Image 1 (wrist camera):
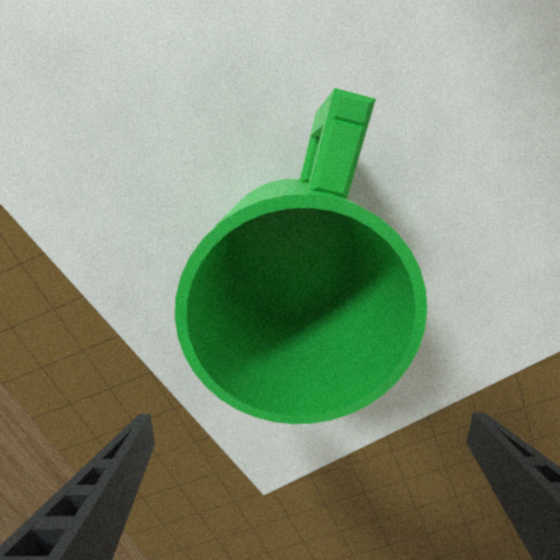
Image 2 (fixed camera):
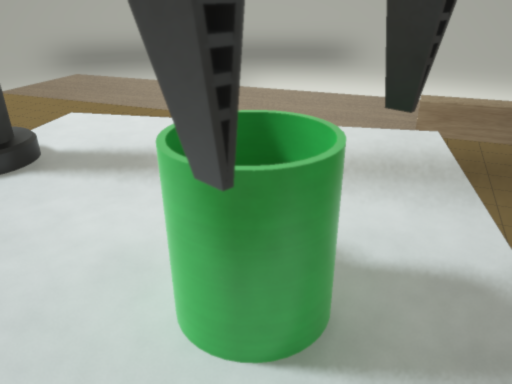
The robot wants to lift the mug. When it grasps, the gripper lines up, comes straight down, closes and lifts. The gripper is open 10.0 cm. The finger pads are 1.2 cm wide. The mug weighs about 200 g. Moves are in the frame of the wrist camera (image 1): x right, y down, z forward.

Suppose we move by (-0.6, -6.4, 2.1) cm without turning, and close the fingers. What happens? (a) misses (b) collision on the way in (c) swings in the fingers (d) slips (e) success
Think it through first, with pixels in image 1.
Open fingertips: (157, 236) and (421, 235)
Their height above the table: 5.0 cm
Way in: clear.
The fingers overlap it by 3.6 cm from their tips.
Width at the pads: 7.1 cm
Once gripped, the pads press on it about 10° from head-on.
Weight: about 200 g
Center of mass: (297, 259), 1.3 cm horizontally from the middle of where it's gripped
The pads can hold that.
Answer: e
